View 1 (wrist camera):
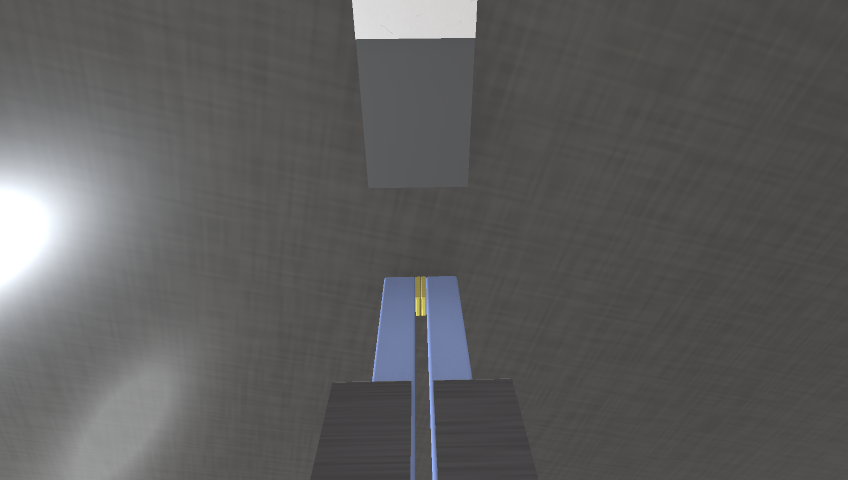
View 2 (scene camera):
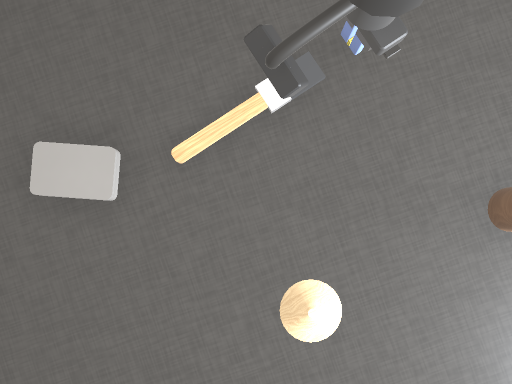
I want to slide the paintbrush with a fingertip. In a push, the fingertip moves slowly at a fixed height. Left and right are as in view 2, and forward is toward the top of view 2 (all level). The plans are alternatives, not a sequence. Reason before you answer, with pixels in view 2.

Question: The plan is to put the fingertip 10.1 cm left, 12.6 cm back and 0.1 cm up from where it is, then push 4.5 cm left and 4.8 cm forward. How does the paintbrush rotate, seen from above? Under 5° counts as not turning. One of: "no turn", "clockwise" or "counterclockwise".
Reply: Center of mass: [256, 104]
Path: [260, 155] to [219, 112]
Looking along the push, its line passes 3.5 cm left of the center of mass.
Pushing on the left turns it clockwise.
Answer: clockwise

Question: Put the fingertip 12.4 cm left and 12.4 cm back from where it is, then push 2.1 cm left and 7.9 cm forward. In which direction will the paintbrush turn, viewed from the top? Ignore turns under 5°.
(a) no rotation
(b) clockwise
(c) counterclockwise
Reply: Center of mass: [256, 104]
Path: [239, 153] to [220, 82]
Looking along the push, its line passes 3.2 cm left of the center of mass.
Pushing on the left turns it clockwise.
Answer: b

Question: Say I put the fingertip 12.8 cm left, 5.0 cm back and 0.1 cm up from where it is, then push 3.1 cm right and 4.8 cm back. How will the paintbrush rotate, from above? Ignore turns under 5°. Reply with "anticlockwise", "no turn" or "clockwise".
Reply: Center of mass: [256, 104]
Path: [236, 86] to [264, 129]
Looking along the push, its line passes 0.7 cm right of the center of mass.
Pushing on the right turns it counterclockwise.
Answer: anticlockwise

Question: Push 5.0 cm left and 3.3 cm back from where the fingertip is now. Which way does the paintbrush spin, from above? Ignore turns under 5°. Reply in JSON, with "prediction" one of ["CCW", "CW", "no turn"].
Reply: Center of mass: [256, 104]
Path: [350, 42] to [306, 71]
The line of the push goes through the center of mass.
That leaves almost no lever to turn it.
Answer: {"prediction": "no turn"}

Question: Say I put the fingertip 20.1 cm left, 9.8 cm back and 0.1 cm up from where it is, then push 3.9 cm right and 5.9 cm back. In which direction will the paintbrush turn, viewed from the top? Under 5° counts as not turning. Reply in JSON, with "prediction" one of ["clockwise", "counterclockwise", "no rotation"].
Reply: Center of mass: [256, 104]
Path: [170, 129] to [204, 182]
Looking along the push, its line passes 9.5 cm right of the center of mass.
Pushing on the right turns it counterclockwise.
Answer: {"prediction": "counterclockwise"}
